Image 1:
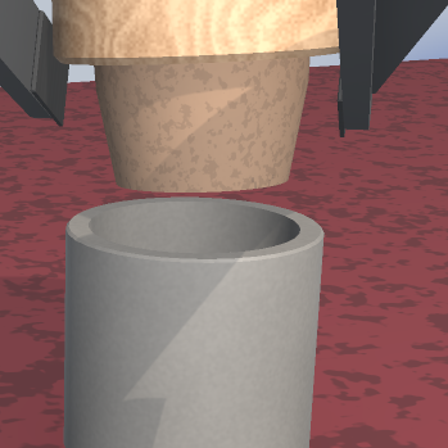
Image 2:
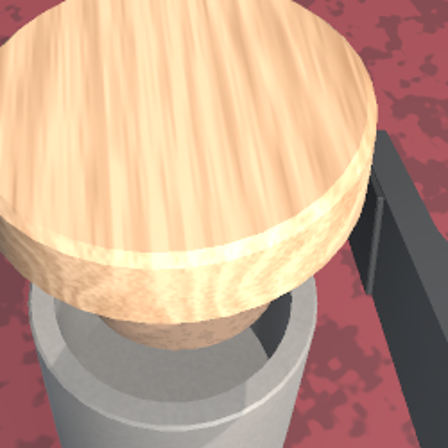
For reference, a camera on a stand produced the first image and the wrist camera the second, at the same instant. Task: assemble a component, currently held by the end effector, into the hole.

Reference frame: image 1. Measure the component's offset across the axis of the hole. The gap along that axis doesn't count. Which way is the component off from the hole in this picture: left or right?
right
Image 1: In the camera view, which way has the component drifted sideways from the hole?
To the right
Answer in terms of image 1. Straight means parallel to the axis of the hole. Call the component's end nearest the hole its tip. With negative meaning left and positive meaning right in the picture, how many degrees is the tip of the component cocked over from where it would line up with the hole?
3°
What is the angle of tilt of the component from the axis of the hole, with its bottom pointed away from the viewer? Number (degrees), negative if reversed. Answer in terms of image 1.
-5
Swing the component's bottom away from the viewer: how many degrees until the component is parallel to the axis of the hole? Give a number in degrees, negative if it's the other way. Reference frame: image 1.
5
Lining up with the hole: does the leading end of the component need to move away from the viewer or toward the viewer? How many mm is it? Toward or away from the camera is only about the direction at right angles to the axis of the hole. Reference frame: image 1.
0.2 mm away
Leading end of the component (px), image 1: (201, 180)
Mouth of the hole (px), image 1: (193, 225)
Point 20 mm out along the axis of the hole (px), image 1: (198, 85)
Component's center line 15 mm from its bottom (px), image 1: (200, 73)
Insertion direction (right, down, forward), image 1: [0.02, 0.94, 0.33]
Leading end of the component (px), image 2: (180, 263)
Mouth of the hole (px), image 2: (172, 290)
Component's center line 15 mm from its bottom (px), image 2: (173, 180)
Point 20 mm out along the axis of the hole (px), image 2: (173, 197)
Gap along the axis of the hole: 6.6 mm
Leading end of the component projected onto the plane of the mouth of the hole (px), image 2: (180, 291)
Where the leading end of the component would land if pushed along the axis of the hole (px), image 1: (199, 226)
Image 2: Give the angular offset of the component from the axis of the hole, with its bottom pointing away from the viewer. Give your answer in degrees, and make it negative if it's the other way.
-5
